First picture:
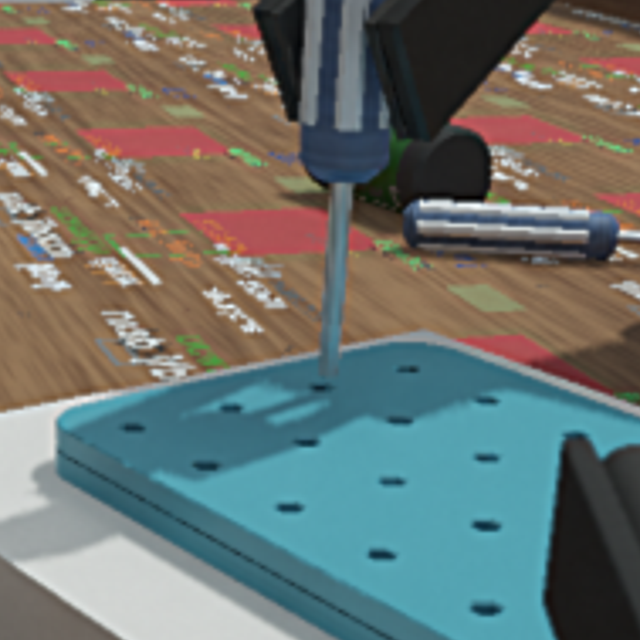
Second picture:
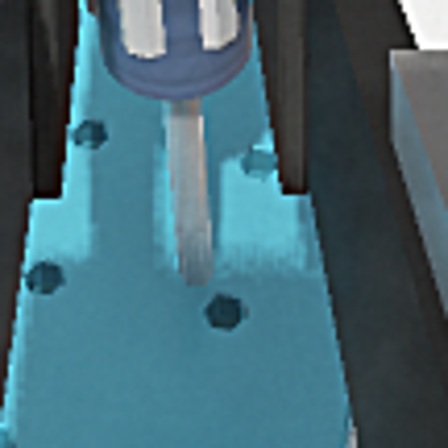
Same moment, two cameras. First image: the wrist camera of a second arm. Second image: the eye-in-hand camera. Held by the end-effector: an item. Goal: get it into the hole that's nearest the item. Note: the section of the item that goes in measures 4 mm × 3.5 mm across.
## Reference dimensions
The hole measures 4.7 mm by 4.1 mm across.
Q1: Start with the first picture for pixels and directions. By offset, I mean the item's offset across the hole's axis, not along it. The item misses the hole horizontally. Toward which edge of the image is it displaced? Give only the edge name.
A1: right
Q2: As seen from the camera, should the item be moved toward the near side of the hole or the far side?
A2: far
